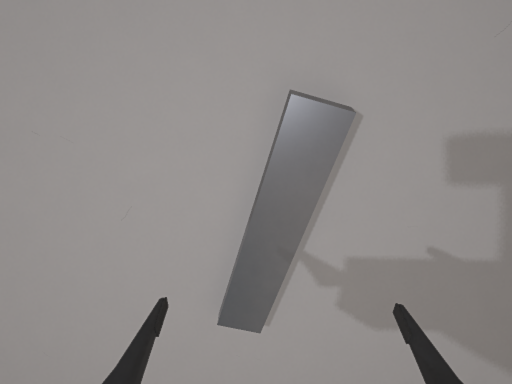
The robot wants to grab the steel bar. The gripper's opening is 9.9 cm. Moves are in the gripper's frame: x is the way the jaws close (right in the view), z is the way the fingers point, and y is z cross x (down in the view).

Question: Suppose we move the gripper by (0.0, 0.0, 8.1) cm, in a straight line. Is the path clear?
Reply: Yes

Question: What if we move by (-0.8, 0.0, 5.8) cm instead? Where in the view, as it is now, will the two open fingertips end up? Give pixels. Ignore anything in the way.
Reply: (179, 224) and (345, 228)

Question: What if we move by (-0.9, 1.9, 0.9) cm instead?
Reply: (159, 314) and (359, 319)

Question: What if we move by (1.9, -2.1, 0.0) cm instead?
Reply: (207, 266) and (452, 272)

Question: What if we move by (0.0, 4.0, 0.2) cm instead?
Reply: (178, 352) and (374, 358)
